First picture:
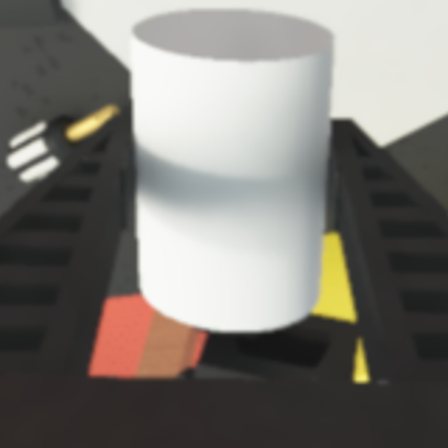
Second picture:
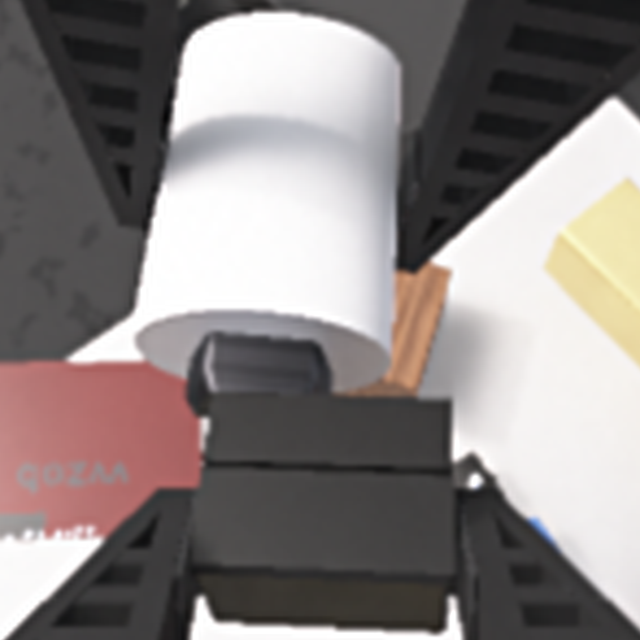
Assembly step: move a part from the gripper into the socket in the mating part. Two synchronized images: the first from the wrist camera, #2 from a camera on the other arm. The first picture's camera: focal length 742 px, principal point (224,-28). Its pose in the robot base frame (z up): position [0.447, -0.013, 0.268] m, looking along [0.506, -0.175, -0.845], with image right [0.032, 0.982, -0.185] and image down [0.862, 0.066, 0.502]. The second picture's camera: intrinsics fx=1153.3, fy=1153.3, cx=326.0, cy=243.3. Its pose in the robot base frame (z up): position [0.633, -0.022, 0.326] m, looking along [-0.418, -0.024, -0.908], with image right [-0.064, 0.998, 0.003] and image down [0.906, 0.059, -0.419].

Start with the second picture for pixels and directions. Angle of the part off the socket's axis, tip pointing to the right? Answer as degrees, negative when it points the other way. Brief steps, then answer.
Tip at (256,409)
50 mm back along its center line: (286,135)
If it were straight, that would be at (286,135)
The difference has a component of 0.0 px to the left
At about 6.17 px/mm, that's 0.0 / 6.17 = 0.0 mm
Its tail end leans asin(0.0 / 50) = 0° that way
=> 0

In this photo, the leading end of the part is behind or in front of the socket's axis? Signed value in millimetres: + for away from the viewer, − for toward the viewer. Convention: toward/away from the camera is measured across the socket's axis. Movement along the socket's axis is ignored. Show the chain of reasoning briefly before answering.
The second picture: tip at (256,409), socket at (335,429)
The first picture: tip at (229,319), socket at (280,341)
Let g be the gap along the axis, d the offset away from the second picture's camera, and s the offset to the right in the second picture
s ≈ -10.9 mm
In the second picture it looks 1.9 mm out along the axis: 0.89 g - 0.45 d - 0.02 s = 1.9
In the first picture it looks 3.4 mm out along the axis: 0.7 g + 0.71 d - 0.03 s = 3.4
Solving: g = 2.7 mm, d = 1.6 mm
=> 1.6

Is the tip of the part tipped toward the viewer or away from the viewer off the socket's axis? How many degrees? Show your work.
Tip at (256,409)
50 mm back along its center line: (286,135)
If it were straight, that would be at (286,135)
The difference has a component of 0.0 px away from the viewer
At about 4.08 px/mm, that's 0.0 / 4.08 = 0.0 mm
Its tail end leans asin(0.0 / 50) = 0° that way
=> 0 degrees
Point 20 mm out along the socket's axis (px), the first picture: (283,262)
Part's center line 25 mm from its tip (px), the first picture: (230,219)
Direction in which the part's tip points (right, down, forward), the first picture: [0.00, 0.94, 0.33]
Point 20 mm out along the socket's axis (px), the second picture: (342,304)
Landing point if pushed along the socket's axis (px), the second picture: (254,427)
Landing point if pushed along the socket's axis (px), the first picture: (229,329)

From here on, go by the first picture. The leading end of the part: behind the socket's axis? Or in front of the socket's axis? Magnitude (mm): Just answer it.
2.5 mm behind
